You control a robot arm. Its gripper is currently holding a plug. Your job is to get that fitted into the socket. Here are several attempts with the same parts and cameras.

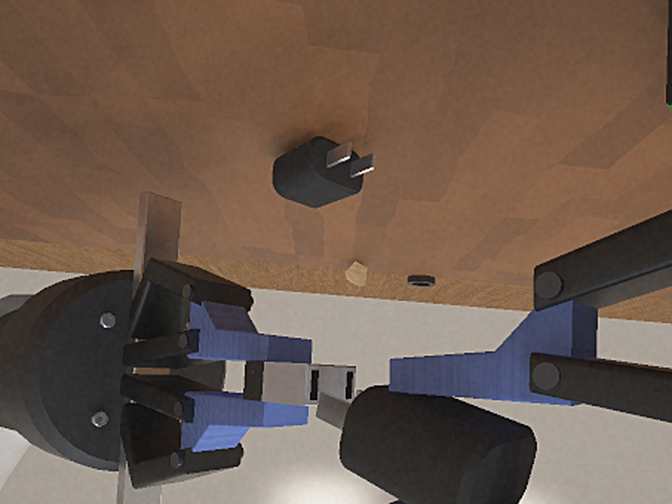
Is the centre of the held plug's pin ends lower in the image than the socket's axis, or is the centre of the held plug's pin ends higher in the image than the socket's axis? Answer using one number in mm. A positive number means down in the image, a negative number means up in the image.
4.1
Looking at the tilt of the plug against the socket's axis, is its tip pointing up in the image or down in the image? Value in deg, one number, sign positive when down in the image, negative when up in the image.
-14
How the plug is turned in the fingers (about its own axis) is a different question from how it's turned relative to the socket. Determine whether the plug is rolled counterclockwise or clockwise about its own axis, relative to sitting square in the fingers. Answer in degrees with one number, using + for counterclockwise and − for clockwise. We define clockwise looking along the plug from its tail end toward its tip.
0
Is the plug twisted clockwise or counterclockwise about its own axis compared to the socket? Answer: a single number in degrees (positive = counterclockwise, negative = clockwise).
2
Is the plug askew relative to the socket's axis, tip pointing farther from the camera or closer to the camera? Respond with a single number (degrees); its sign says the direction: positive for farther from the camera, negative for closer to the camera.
0

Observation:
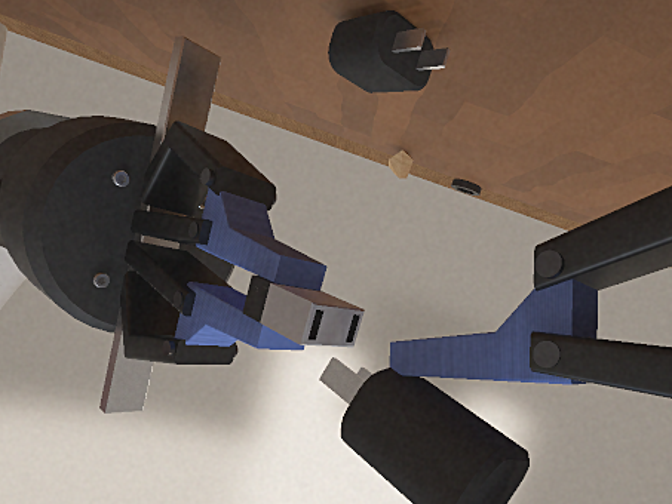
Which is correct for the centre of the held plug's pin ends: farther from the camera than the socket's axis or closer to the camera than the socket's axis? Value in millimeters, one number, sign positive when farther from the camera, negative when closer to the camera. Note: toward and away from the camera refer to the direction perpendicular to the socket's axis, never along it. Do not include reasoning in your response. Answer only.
6.8
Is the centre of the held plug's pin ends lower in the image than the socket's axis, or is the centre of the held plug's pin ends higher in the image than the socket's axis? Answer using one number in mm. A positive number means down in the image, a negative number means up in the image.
9.1
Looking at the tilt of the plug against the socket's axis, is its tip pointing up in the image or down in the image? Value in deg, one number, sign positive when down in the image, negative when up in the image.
-8
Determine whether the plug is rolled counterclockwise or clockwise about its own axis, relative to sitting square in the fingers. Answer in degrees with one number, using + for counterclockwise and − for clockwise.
-12
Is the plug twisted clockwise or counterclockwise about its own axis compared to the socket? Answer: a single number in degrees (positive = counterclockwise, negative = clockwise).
-13
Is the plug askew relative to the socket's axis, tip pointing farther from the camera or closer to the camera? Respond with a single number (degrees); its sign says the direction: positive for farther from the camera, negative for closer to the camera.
-4

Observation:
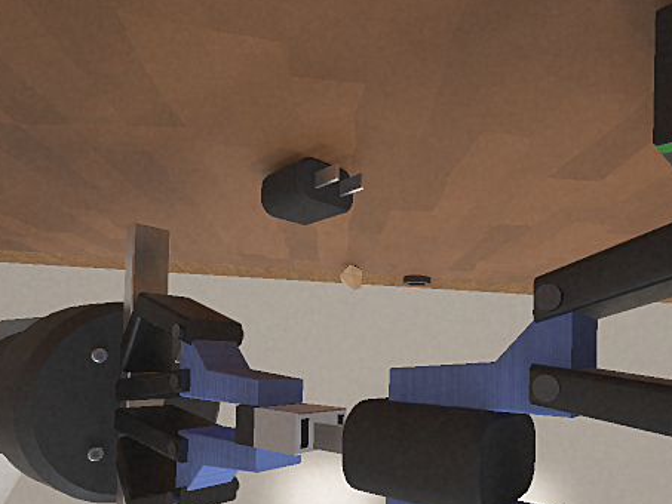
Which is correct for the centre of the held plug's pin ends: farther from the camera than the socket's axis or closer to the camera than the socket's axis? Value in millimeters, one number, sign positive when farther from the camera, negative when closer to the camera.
0.0
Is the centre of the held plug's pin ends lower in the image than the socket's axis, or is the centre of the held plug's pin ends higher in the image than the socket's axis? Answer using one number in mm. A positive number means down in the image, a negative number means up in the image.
0.0
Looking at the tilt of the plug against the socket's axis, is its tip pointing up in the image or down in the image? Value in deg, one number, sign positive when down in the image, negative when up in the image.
0
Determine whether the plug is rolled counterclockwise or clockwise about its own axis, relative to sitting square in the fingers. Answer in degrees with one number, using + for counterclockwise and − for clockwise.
0
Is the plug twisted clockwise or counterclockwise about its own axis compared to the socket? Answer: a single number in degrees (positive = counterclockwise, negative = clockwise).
0
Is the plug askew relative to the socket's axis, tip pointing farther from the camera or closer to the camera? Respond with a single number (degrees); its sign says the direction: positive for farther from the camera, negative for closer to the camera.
0

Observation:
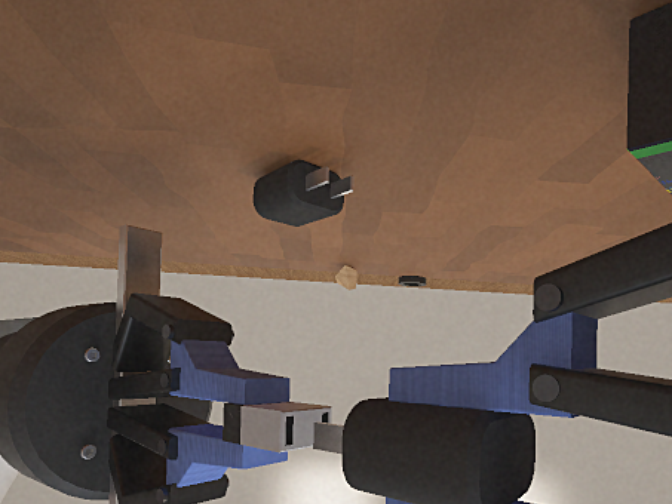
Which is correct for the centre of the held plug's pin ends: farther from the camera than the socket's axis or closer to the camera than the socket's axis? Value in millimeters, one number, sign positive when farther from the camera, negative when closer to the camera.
0.0
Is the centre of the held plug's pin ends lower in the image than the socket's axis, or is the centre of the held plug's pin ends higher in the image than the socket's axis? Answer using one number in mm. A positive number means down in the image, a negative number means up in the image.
0.0
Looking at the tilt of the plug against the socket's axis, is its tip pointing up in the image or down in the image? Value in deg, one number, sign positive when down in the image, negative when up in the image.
0
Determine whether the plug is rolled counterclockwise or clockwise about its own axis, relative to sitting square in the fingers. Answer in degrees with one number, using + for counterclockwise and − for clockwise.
0
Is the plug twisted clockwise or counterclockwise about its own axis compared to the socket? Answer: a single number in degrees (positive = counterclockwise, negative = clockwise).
0
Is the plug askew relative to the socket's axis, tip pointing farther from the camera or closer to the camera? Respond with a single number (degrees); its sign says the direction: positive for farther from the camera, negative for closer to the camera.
0

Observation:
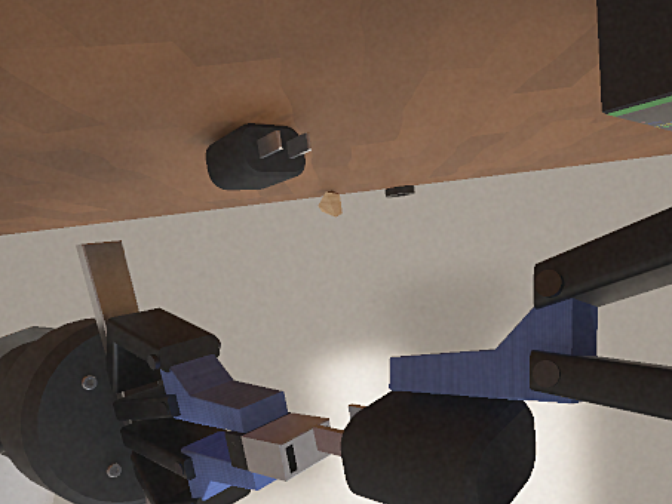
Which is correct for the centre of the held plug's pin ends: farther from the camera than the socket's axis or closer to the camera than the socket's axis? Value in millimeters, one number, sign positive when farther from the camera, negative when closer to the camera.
-3.3
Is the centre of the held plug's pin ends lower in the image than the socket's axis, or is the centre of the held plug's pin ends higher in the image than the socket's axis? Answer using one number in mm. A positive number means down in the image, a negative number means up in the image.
-6.8
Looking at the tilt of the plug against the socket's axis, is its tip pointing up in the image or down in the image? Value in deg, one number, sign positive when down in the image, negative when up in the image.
-2
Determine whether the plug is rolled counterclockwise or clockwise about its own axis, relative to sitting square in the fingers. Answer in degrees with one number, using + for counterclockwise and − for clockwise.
20
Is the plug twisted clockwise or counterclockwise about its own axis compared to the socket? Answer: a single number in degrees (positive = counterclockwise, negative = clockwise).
3
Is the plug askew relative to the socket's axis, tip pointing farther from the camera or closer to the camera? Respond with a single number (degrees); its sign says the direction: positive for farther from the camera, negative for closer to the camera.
-1
